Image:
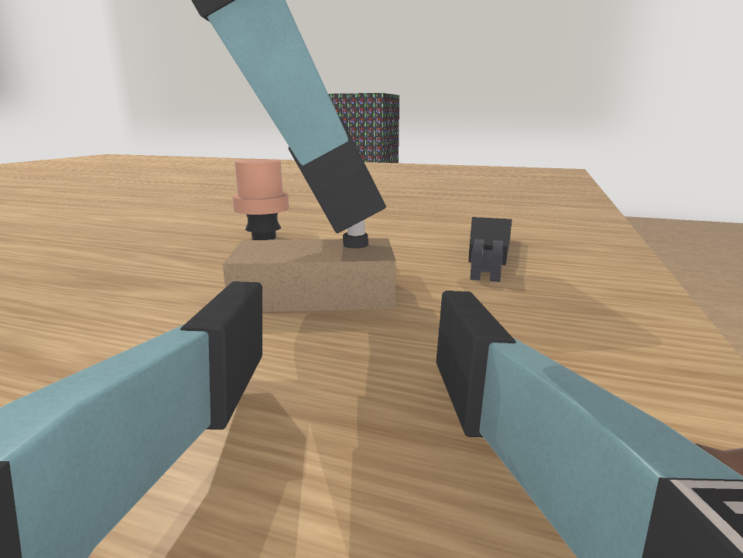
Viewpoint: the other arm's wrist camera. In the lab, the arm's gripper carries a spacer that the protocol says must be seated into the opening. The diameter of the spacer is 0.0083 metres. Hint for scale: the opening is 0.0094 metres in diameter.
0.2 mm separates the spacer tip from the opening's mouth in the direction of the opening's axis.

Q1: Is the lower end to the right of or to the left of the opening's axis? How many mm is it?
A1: Right, 0.3 mm

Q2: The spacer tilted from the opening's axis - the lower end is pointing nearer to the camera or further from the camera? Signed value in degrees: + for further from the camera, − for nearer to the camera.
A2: 0
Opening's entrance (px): (355, 234)
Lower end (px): (356, 233)
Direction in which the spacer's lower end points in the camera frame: [0.01, 0.94, 0.33]
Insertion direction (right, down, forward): [0.00, 0.95, 0.32]
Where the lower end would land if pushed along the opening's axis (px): (356, 234)
